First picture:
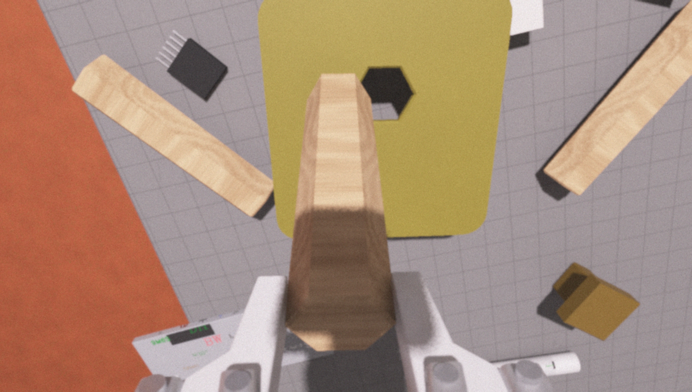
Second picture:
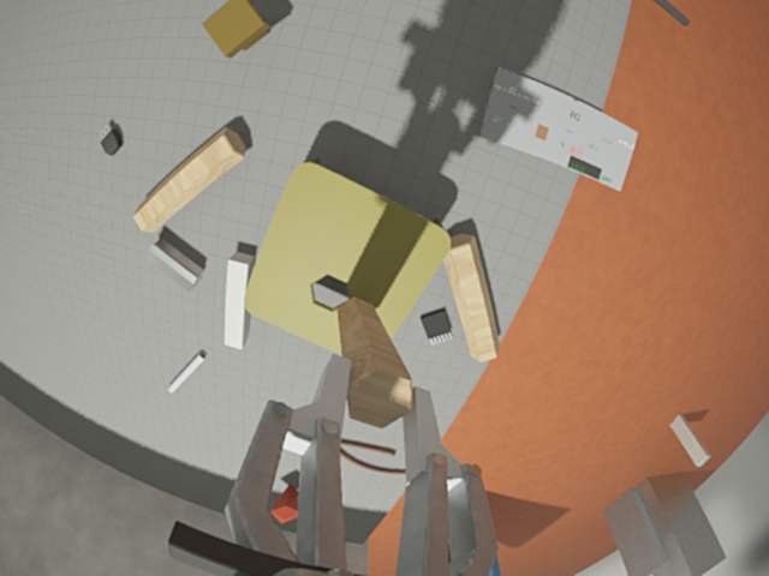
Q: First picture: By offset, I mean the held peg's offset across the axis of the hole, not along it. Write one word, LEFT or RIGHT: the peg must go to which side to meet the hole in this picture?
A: RIGHT
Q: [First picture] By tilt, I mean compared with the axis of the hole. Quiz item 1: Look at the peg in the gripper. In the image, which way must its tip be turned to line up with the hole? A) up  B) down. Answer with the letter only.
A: B
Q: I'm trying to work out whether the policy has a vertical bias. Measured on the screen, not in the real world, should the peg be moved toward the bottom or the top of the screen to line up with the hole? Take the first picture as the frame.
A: Bottom
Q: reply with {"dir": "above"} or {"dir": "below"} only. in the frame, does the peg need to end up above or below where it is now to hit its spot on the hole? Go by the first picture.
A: {"dir": "below"}
